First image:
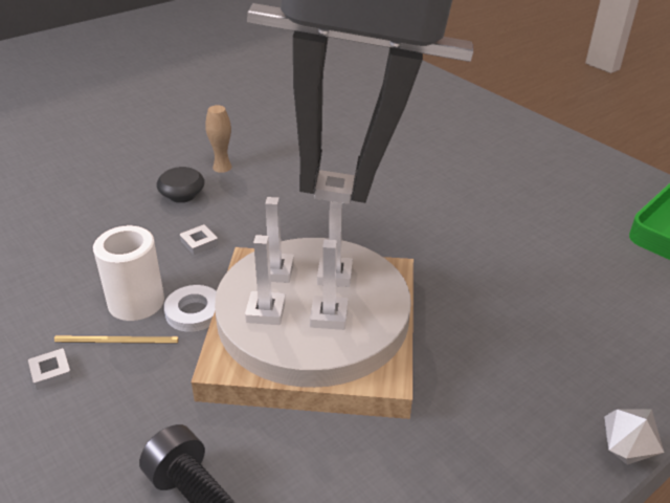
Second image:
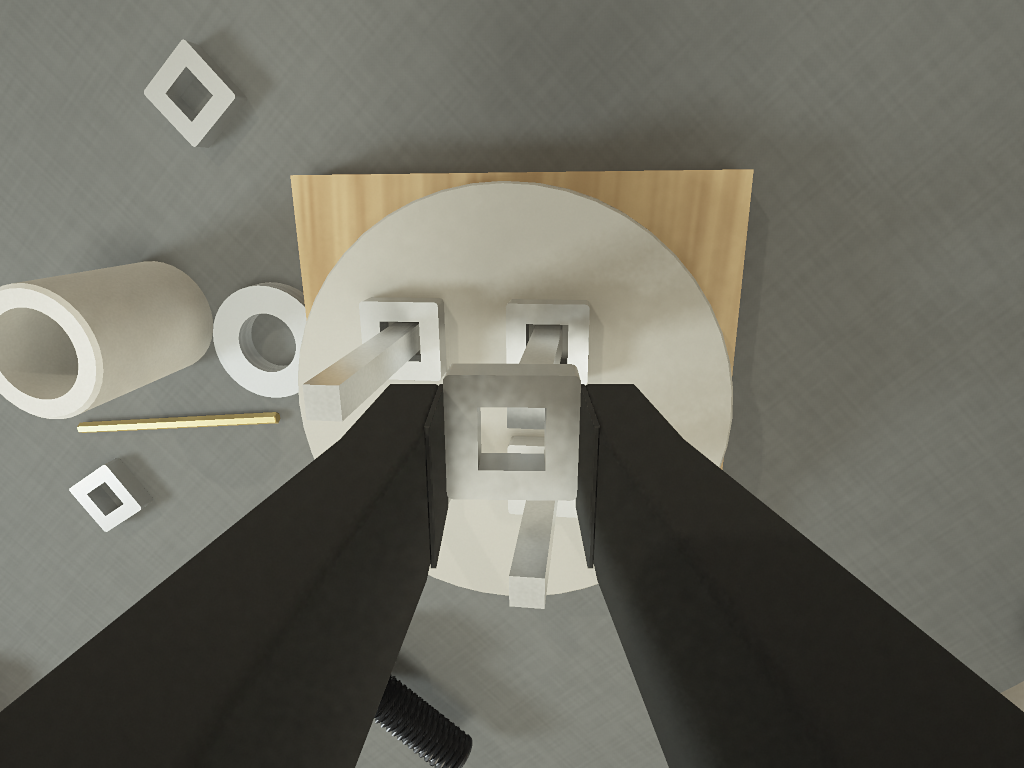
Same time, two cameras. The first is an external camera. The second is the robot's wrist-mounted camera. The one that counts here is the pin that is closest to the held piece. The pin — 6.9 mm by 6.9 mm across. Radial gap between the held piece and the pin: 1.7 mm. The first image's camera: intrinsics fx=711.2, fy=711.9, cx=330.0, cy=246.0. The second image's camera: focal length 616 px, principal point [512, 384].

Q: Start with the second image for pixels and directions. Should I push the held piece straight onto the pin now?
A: No. Tilt the held piece's rear end 6° to the left and 2° further from the camera, pivoting on its leading end. Move the held piece 1 mm to the right. Then slide it straight on.
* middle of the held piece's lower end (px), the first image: [333, 191]
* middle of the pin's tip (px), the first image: [336, 204]
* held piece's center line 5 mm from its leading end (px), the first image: [334, 184]
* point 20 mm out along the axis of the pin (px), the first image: [336, 175]
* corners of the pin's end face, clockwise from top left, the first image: [330, 200], [342, 201], [341, 208], [329, 207]
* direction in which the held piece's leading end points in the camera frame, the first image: [-0.11, 0.78, 0.61]
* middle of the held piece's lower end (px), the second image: [512, 423]
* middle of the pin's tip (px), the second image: [526, 410]
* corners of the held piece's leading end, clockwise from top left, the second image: [448, 362], [577, 363], [573, 481], [451, 480]
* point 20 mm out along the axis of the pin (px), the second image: [511, 458]
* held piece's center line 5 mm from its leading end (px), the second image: [512, 435]
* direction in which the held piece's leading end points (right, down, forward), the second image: [0.02, -0.30, 0.95]
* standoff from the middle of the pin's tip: 8 mm
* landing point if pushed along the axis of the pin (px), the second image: [518, 406]
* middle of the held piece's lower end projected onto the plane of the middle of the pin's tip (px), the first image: [333, 203]
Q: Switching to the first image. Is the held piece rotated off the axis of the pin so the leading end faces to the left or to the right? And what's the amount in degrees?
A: left, 6°
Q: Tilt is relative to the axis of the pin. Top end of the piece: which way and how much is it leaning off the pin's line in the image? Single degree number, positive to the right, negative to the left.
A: 6°
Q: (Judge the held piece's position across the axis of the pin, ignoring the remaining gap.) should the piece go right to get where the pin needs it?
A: yes
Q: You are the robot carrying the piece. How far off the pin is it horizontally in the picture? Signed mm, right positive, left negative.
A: -1 mm
